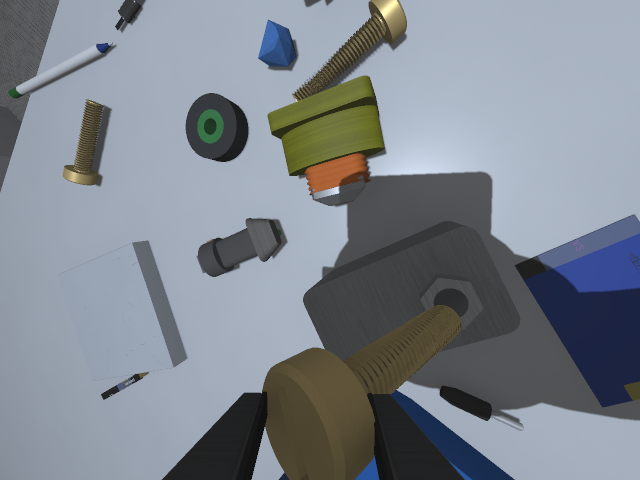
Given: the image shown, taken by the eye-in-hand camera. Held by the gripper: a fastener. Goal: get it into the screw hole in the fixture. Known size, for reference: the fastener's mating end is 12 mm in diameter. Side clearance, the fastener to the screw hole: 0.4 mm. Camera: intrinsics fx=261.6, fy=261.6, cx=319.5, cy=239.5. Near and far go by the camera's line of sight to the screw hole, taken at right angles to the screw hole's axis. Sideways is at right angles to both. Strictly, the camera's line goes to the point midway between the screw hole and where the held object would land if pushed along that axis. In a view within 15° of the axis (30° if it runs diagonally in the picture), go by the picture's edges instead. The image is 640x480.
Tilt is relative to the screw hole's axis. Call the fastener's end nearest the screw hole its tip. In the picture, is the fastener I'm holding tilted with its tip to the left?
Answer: No
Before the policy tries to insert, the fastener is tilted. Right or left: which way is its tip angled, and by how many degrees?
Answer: Right, 25 degrees
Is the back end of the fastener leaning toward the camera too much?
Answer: Yes
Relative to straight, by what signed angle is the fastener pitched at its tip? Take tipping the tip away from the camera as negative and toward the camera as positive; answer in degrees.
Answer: -11°
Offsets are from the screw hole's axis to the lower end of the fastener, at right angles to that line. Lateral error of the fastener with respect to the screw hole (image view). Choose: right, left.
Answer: Left
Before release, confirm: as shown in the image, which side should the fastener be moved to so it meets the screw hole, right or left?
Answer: Right
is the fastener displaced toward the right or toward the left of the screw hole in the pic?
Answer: toward the left
